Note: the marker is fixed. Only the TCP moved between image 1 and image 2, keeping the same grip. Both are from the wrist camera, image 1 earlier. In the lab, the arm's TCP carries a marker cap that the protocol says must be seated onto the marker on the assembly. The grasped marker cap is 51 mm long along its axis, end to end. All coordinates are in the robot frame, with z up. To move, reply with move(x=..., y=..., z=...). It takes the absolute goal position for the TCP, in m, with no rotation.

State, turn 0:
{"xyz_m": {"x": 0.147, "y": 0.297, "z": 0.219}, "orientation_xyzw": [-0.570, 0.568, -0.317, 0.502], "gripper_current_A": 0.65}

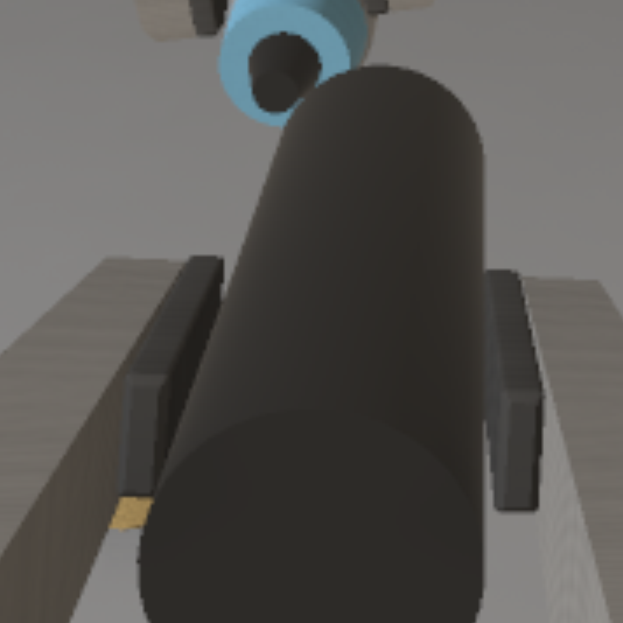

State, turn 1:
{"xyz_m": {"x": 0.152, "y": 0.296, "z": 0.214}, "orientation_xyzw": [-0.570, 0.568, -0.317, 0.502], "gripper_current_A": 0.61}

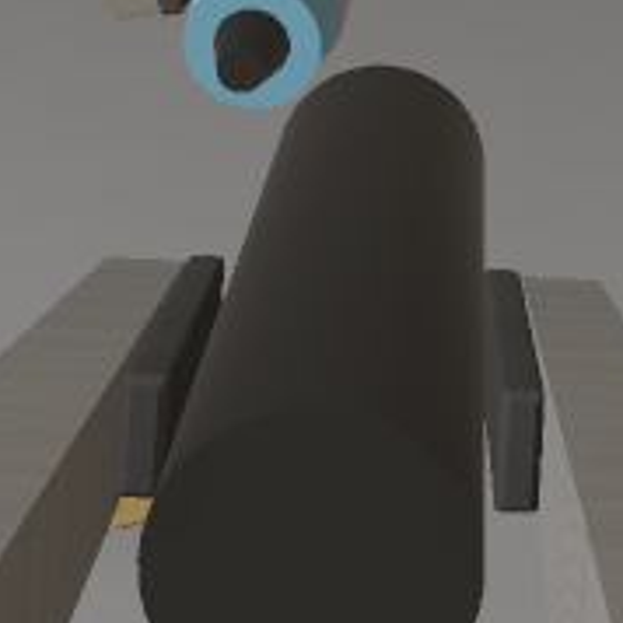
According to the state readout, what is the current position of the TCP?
{"x": 0.152, "y": 0.296, "z": 0.214}
